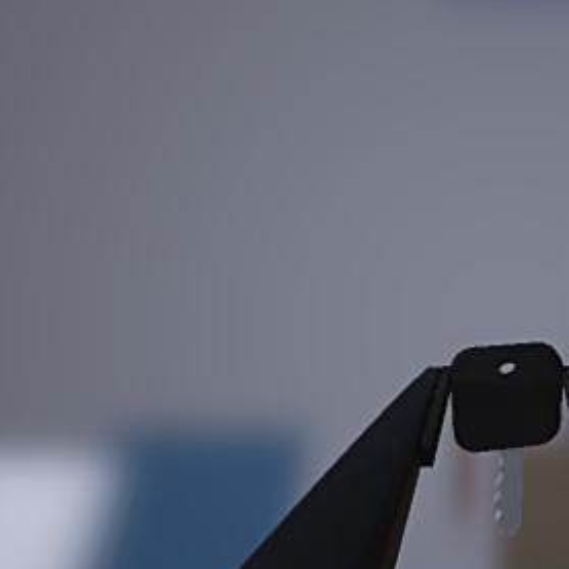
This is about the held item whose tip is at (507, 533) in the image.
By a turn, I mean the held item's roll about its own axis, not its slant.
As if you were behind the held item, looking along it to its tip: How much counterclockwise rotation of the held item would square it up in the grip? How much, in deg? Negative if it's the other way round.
-10.8
